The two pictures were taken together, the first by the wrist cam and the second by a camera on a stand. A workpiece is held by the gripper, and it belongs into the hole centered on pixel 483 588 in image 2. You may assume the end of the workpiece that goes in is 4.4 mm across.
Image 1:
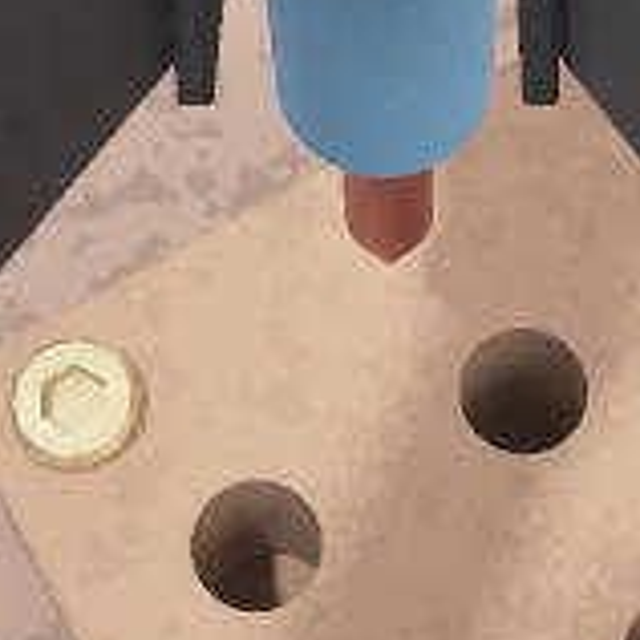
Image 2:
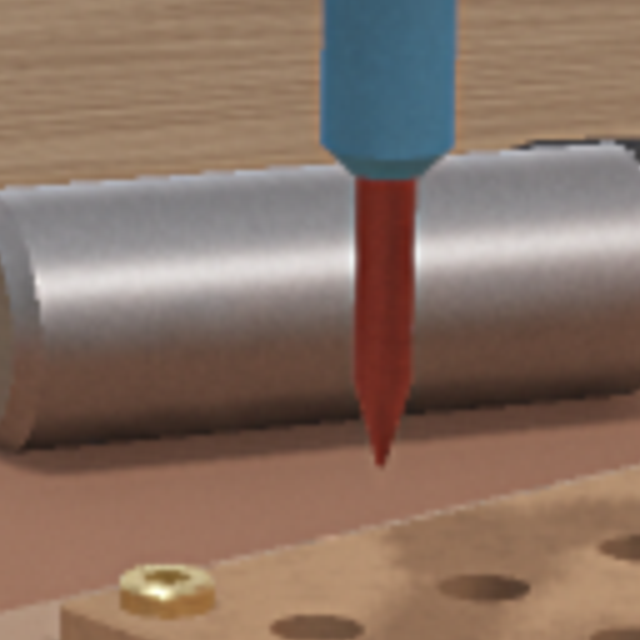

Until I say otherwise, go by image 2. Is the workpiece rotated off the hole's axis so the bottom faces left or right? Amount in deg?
0°
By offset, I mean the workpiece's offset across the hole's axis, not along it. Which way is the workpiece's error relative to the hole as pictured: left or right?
Left
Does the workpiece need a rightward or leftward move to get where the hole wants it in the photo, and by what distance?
Rightward, 8 mm
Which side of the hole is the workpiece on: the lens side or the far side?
the far side
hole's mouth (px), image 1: (523,390)
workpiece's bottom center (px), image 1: (390,258)
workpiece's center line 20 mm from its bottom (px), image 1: (385,108)
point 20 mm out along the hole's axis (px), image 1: (535,262)
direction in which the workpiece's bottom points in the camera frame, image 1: [0.01, 0.48, 0.88]
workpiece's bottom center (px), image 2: (380,465)
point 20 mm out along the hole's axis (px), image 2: (490,321)
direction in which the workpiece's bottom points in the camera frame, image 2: [-0.03, 0.93, 0.36]
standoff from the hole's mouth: 8 mm
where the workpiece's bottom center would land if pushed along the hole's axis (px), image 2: (378,574)
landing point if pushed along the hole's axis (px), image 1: (392,310)
